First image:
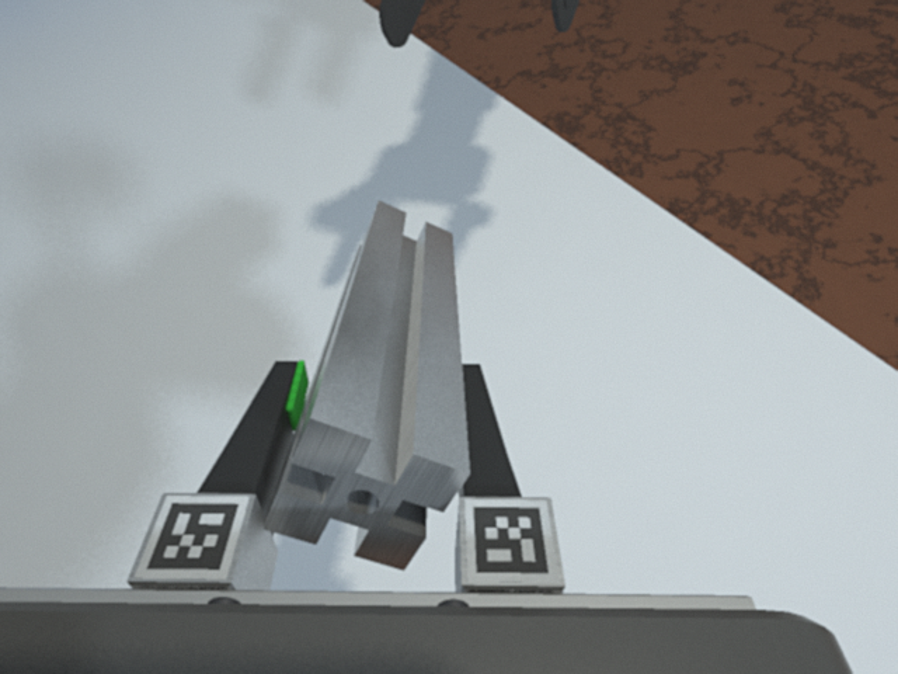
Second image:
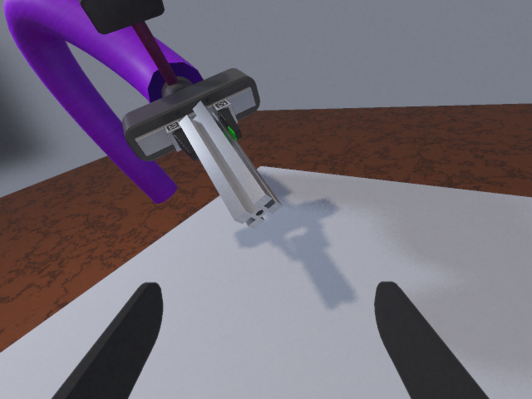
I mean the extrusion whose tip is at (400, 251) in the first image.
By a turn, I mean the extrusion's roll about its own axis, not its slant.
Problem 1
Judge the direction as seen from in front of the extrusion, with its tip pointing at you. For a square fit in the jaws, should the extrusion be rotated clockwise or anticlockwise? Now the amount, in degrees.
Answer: clockwise, 24.0 deg
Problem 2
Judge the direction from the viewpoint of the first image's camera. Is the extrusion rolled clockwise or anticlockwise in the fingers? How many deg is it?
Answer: clockwise, 24.0 deg
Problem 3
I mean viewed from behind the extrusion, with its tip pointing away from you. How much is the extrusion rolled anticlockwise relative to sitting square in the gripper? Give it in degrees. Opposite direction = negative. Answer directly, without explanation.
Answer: -24.0
